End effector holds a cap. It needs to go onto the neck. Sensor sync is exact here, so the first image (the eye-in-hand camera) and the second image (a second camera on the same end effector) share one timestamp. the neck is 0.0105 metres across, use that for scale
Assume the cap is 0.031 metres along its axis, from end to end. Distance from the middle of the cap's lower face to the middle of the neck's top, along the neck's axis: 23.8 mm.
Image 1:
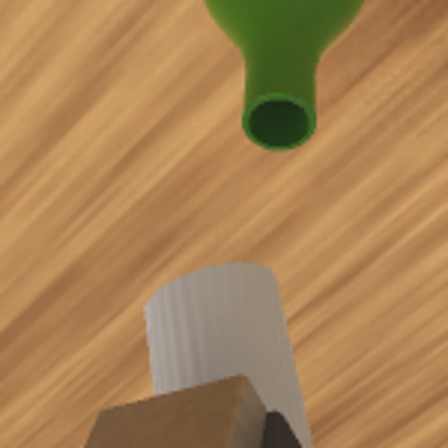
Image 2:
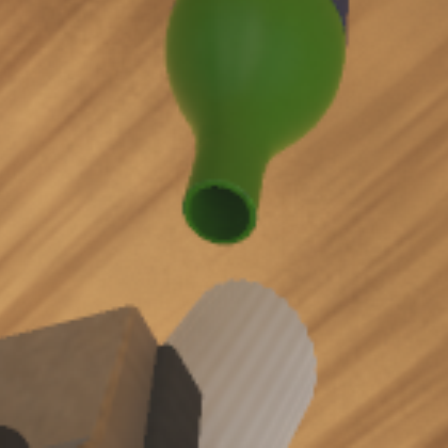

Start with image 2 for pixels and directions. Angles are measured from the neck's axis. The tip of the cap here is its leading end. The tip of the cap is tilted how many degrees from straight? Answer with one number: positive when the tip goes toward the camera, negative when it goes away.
-14°

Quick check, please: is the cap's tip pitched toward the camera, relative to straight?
No

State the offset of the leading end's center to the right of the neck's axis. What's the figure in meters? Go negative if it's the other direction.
0.0069

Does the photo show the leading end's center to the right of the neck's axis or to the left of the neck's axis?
Right
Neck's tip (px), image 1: (279, 123)
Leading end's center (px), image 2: (250, 352)
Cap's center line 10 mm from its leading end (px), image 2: (216, 405)
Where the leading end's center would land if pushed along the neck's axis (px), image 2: (272, 200)
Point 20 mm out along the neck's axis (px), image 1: (274, 247)

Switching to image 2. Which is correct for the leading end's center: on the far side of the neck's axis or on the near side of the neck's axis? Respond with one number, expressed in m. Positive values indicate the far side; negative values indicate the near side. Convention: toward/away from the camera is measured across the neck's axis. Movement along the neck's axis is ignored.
-0.0042

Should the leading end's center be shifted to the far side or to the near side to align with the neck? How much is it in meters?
0.0042 m to the far side
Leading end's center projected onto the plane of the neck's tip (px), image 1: (227, 141)
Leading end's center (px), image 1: (211, 295)
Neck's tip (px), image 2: (219, 213)
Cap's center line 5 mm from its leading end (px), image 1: (219, 341)
